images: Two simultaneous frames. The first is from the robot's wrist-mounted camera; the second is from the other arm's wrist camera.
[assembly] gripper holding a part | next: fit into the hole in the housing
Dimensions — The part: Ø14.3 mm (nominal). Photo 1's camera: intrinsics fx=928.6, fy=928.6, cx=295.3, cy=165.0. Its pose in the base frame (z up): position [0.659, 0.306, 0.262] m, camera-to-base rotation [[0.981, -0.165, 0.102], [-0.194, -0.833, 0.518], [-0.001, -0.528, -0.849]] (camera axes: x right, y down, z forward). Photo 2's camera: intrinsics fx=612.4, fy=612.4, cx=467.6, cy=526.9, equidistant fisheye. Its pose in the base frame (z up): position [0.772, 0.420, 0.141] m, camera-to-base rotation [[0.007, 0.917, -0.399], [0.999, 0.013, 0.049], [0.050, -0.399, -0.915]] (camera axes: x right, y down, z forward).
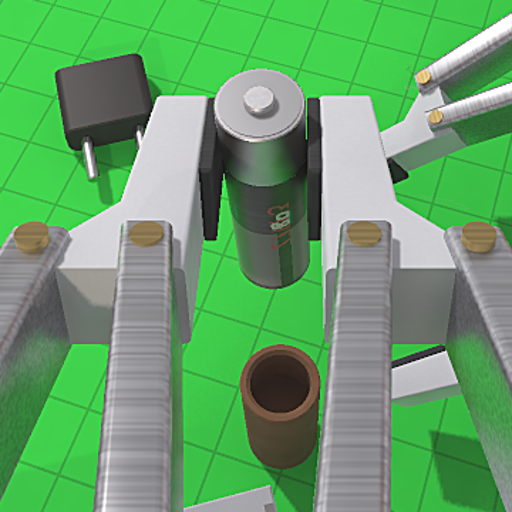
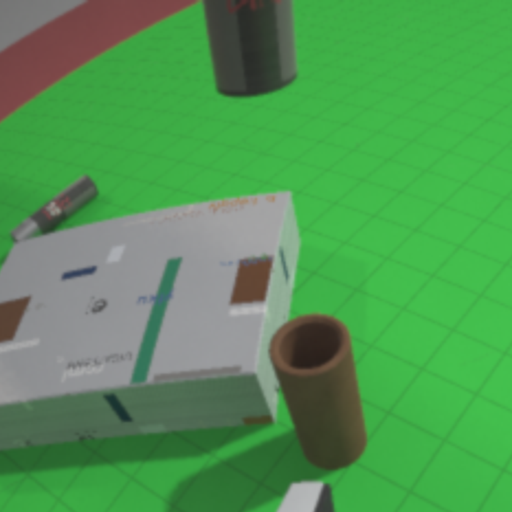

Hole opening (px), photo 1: (280, 382)
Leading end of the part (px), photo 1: (274, 257)
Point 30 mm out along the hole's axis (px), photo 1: (278, 340)
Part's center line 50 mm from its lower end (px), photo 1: (259, 102)
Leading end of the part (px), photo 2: (257, 82)
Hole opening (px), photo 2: (308, 342)
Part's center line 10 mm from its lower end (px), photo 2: (251, 31)
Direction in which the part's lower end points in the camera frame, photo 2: [-0.09, 0.42, 0.90]
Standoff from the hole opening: 73 mm
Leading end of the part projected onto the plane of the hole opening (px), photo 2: (312, 342)
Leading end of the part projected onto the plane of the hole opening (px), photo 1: (279, 379)
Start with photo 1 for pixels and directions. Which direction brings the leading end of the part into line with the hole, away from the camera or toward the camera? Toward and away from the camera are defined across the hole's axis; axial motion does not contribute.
Toward
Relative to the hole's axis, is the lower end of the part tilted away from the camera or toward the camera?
Toward
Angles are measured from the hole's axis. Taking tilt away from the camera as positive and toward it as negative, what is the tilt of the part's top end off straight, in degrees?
+2°
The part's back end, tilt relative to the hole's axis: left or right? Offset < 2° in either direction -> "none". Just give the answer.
none
